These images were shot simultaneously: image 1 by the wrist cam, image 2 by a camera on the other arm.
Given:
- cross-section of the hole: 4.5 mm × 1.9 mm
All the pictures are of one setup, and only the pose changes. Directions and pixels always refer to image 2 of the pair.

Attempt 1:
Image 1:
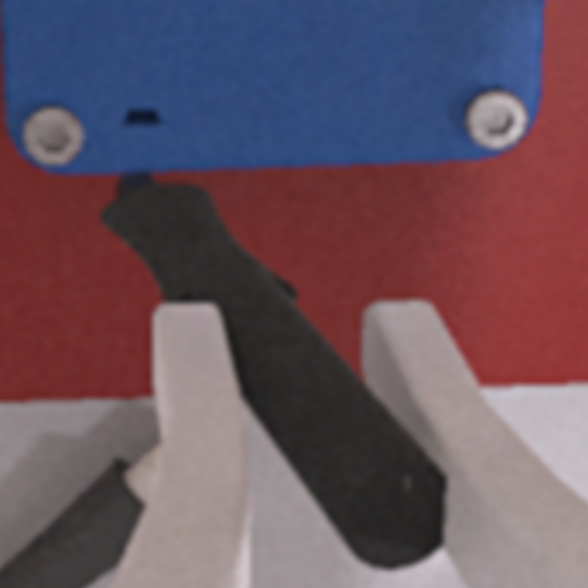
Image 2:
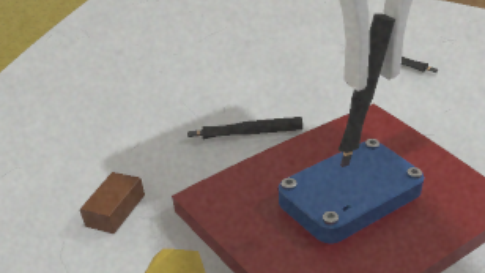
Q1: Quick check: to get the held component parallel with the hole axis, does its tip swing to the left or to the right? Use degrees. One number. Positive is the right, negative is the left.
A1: 9

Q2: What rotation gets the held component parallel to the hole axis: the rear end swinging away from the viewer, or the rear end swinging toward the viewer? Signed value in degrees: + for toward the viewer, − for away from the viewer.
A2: 8

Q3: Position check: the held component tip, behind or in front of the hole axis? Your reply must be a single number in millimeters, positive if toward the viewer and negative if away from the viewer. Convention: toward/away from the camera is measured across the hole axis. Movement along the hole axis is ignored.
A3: 0.8

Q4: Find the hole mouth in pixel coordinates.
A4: x=346, y=207

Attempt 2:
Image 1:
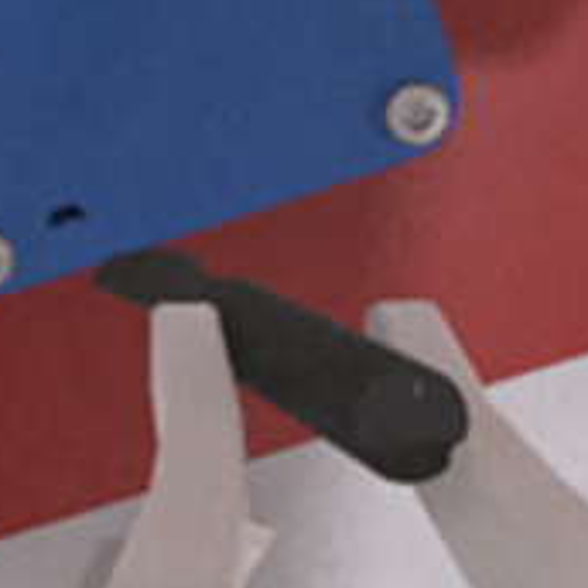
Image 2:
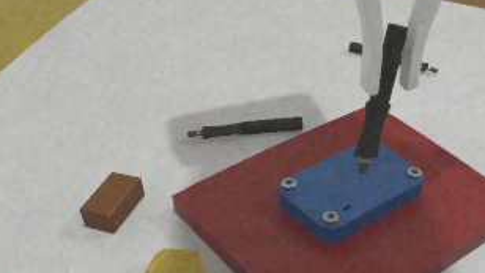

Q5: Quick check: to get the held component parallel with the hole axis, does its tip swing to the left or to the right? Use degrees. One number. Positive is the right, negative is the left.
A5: 8

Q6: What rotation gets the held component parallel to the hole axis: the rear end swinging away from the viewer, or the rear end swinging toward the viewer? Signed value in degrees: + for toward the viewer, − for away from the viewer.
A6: 17

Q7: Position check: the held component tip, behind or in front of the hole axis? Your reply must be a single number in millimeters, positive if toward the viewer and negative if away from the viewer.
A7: -3.5

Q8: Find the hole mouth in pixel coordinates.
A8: x=346, y=207
